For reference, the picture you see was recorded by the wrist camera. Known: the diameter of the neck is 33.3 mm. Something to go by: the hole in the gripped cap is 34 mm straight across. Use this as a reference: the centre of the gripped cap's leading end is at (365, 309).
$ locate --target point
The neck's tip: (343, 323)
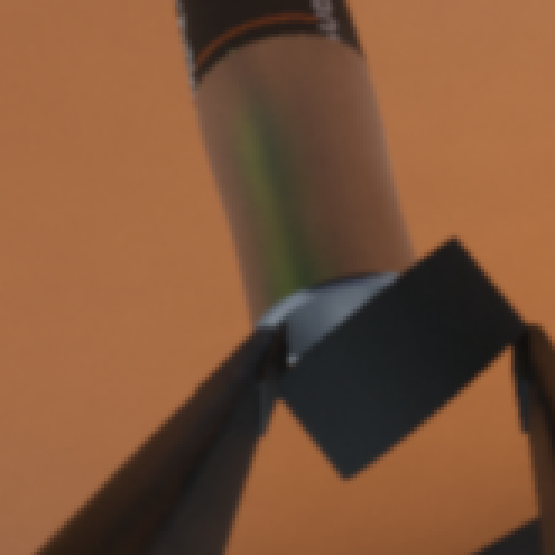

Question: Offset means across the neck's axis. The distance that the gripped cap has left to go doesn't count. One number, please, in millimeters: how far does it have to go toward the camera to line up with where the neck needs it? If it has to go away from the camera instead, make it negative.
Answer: -27.0 mm

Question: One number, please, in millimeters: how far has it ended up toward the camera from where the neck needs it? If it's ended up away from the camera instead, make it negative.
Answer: +27.0 mm

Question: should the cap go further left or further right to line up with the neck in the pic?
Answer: further left

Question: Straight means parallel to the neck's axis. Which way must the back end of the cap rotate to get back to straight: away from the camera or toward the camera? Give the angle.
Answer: Toward the camera, 23°

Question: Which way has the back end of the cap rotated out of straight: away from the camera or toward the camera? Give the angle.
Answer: Away from the camera, 23°
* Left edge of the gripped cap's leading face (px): (270, 385)
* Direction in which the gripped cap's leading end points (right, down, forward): [-0.63, -0.77, 0.08]
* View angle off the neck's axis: 65°
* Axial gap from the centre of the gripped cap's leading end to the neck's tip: 11.5 mm
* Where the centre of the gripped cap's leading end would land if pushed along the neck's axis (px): (348, 247)
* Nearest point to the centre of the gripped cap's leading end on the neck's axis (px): (358, 379)
